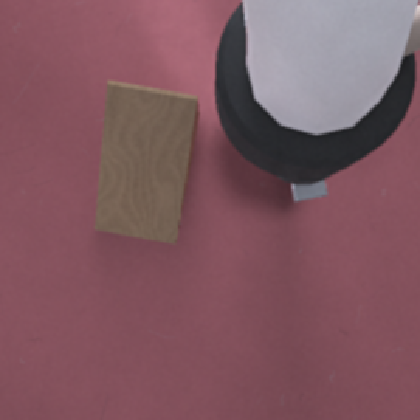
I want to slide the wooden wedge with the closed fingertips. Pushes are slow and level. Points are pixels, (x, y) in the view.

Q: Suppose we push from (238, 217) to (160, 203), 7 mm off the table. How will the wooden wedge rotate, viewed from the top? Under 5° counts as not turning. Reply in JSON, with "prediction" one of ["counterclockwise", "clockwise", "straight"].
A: {"prediction": "clockwise"}
